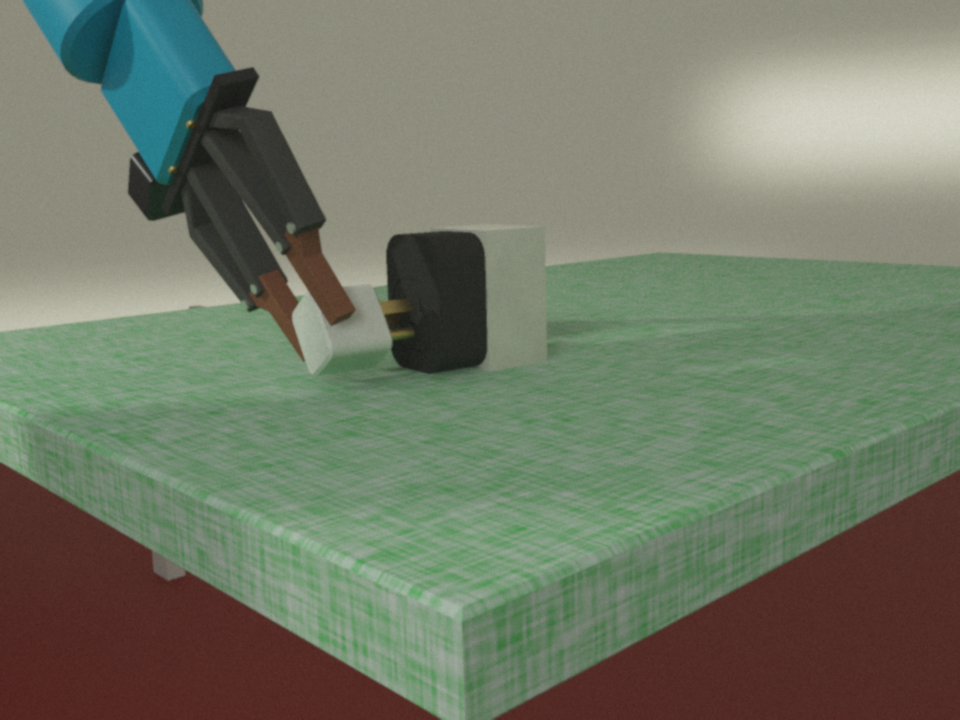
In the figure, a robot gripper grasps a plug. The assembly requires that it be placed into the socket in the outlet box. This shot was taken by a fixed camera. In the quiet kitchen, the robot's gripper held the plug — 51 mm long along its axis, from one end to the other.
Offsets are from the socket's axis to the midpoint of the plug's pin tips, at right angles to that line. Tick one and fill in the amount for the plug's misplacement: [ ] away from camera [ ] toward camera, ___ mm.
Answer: Toward camera, 3 mm

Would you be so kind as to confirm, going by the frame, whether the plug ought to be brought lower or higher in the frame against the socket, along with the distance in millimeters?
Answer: Higher, 3 mm

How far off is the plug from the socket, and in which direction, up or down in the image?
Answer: 3 mm down

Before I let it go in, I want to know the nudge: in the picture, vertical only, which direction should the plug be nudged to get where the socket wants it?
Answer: Up

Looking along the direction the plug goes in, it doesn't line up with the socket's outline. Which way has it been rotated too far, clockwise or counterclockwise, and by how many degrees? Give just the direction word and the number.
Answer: counterclockwise 34

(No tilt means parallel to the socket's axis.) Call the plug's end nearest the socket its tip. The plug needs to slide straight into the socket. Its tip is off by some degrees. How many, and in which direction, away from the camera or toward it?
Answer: 2 degrees, toward the camera.

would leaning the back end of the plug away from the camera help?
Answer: no
